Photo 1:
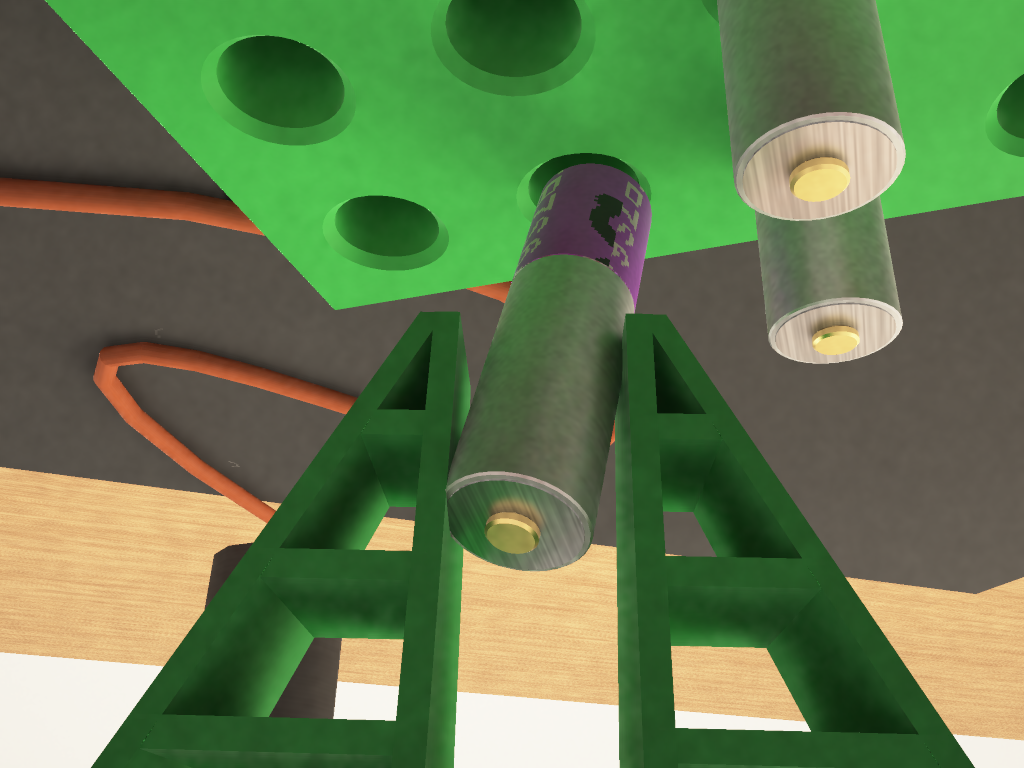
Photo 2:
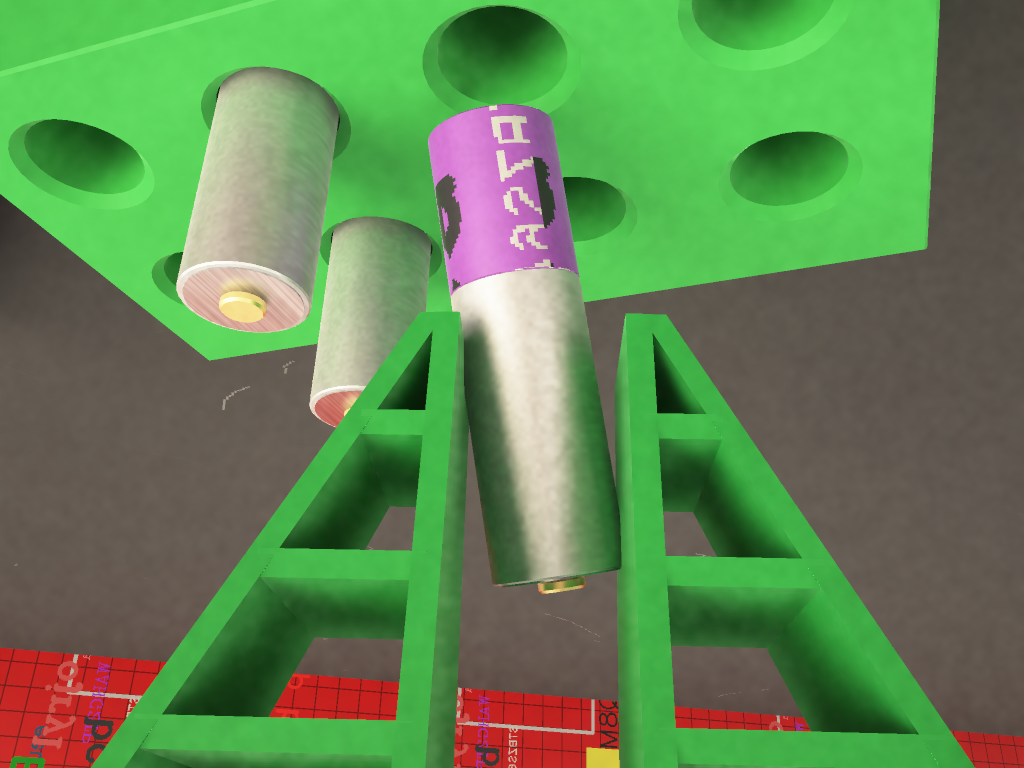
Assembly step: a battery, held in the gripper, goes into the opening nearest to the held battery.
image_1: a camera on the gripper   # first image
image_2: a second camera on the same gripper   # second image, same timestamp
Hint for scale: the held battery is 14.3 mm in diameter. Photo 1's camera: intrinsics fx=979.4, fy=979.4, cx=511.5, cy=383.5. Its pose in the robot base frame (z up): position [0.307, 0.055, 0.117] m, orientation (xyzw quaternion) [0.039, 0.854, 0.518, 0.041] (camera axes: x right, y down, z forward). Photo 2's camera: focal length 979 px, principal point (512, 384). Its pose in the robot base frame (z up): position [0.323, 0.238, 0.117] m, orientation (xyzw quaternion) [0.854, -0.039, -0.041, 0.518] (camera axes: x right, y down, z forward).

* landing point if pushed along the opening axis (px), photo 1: (594, 177)
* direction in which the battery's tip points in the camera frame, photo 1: [0.21, -0.69, 0.69]
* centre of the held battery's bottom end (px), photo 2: (490, 131)
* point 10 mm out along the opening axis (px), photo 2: (498, 137)
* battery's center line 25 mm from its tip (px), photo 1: (561, 343)
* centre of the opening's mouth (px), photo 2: (501, 68)
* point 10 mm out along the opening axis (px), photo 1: (583, 260)
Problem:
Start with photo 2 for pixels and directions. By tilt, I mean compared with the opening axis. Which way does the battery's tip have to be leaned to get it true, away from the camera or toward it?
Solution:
Away
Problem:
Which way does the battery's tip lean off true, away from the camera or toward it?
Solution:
Toward
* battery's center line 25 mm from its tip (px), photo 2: (524, 345)
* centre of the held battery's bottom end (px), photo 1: (595, 211)
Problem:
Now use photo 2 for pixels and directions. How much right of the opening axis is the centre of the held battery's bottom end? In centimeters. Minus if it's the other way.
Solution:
-0.1
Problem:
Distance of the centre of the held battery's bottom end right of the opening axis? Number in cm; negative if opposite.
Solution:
-0.1
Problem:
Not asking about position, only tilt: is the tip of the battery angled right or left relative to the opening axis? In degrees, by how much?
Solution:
11° left
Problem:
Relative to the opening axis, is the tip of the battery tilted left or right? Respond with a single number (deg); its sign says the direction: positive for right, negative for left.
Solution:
-11
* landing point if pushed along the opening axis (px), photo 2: (492, 95)
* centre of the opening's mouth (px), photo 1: (583, 198)
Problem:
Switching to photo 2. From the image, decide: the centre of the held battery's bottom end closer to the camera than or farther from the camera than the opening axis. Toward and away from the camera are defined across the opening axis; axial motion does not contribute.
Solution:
farther
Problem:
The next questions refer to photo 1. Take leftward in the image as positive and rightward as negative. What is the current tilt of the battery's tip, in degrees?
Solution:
-9°
